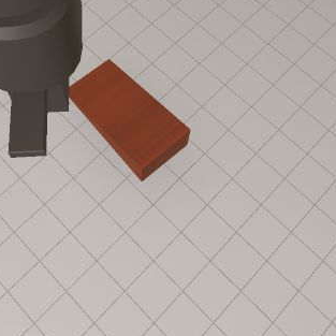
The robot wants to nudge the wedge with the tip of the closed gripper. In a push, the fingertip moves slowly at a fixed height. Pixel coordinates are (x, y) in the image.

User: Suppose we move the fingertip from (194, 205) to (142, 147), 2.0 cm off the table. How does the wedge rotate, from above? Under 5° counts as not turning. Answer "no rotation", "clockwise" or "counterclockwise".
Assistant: clockwise
